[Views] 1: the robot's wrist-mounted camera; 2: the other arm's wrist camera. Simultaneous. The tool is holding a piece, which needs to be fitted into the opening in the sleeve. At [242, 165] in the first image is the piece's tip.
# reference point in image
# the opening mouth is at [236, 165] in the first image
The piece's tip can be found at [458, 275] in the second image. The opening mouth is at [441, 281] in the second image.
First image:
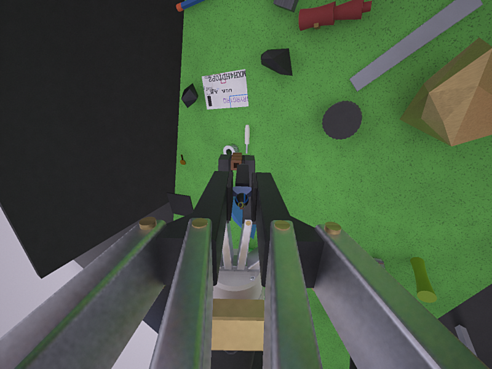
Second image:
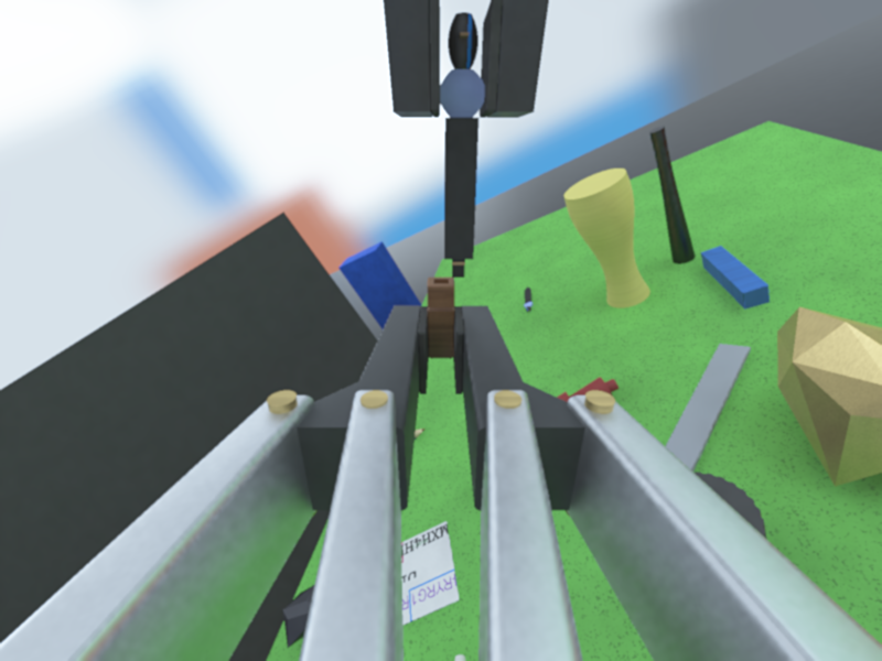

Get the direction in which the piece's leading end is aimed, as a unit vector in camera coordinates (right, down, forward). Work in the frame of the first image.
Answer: [0.00, -0.40, 0.92]
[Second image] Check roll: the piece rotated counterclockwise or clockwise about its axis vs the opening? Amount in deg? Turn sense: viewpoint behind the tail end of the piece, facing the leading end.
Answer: Hard to tell from this view: somewhere between 30.0° clockwise and 12.0° counterclockwise. I'd look again from closer, or from another side.
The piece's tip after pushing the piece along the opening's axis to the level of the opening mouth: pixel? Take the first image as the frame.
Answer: [242, 165]
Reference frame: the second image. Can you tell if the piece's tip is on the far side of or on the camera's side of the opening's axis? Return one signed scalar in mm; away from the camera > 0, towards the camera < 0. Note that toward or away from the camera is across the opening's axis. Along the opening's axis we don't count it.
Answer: 0.5
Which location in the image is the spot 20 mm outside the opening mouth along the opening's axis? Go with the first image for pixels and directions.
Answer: [235, 175]
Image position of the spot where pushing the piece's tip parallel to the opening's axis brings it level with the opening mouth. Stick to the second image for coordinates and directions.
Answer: [457, 280]
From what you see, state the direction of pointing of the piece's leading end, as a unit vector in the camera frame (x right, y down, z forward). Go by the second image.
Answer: [0.00, 0.89, 0.45]
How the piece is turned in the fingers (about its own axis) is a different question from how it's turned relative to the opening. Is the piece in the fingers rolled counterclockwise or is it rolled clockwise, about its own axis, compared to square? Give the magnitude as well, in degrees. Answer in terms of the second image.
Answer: Can't tell exactly from this view: probably between 35.0° clockwise and 7.0° counterclockwise. I'd look again from closer, or from another side.
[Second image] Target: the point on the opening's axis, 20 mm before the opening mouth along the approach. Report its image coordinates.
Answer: [441, 207]
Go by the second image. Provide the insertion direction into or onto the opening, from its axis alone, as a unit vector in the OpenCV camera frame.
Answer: [0.00, 0.89, 0.45]
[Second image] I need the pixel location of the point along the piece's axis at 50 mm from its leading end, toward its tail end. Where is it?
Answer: [462, 60]
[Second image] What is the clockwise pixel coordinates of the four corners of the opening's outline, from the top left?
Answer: [434, 278], [447, 278], [448, 283], [433, 283]
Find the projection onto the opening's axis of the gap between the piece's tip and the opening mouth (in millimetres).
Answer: 1.4 mm
